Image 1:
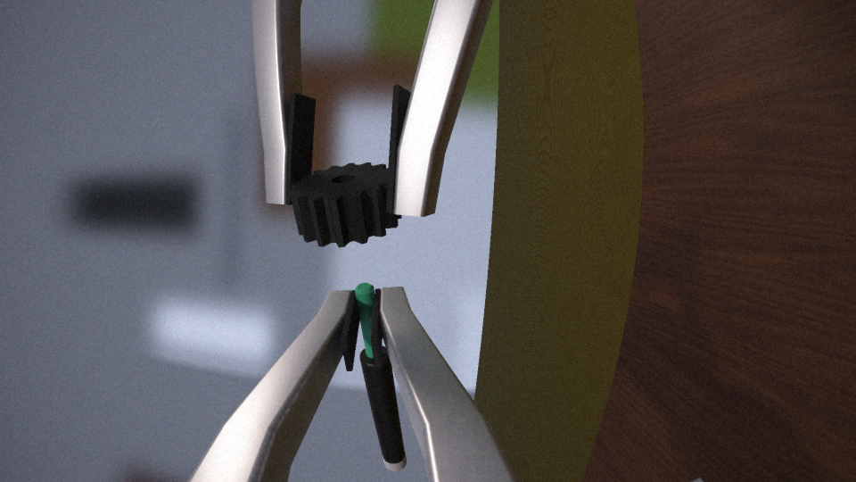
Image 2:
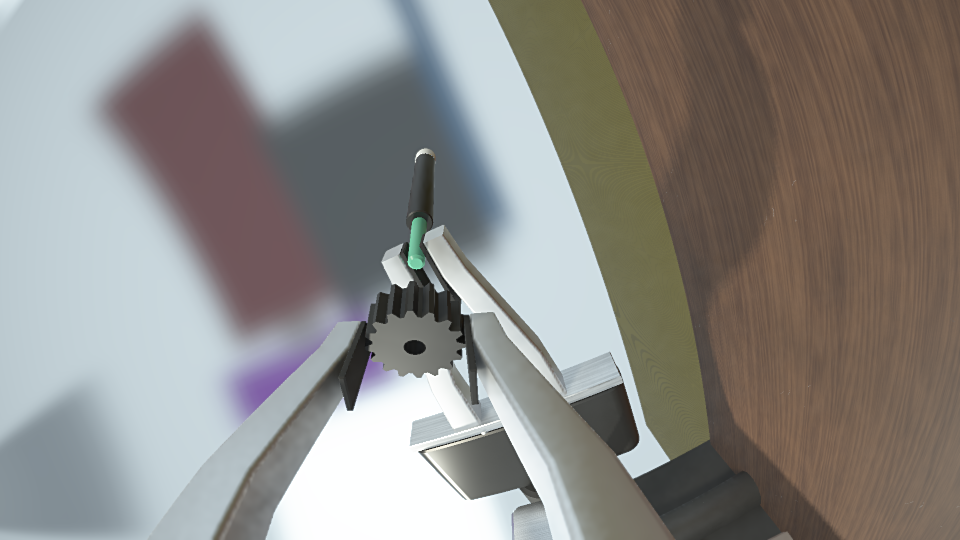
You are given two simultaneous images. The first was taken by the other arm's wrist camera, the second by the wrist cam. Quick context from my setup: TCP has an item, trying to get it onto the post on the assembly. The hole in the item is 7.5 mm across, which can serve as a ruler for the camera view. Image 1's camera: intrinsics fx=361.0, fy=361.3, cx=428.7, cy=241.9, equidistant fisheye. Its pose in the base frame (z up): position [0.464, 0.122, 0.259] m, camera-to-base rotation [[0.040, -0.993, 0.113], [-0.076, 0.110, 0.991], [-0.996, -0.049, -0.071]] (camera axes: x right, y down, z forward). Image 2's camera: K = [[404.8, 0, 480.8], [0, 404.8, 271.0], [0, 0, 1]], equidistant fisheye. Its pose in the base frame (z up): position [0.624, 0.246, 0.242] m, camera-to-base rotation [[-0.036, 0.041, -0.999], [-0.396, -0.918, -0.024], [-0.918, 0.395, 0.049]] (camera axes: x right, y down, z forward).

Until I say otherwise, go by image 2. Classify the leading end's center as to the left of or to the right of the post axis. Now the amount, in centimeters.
0.1 cm right
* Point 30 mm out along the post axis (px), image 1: (354, 210)
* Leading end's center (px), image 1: (349, 221)
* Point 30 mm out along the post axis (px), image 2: (413, 311)
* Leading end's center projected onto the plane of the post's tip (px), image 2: (418, 272)
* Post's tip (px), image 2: (416, 263)
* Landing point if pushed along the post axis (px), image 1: (359, 293)
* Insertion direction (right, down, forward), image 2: [-0.09, -0.57, 0.81]

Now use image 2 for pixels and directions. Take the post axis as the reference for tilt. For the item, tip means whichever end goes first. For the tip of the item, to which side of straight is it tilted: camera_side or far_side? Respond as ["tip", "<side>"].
["tip", "camera_side"]

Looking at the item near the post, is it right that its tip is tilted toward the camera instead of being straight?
Yes
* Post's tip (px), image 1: (364, 286)
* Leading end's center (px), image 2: (416, 317)
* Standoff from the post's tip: 2.8 cm

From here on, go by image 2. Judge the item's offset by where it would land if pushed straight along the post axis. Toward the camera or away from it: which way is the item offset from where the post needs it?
Away

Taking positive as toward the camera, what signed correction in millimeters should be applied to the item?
+4 mm
